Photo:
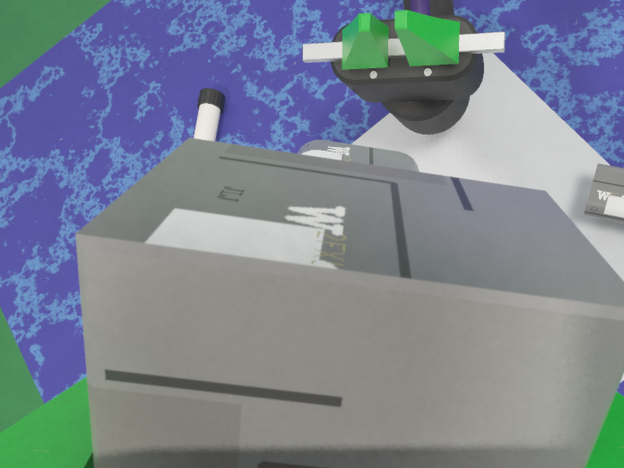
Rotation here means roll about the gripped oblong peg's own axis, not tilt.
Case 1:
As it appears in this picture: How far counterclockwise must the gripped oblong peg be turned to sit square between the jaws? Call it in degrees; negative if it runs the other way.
9

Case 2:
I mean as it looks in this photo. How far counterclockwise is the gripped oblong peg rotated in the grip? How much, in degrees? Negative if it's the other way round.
-9
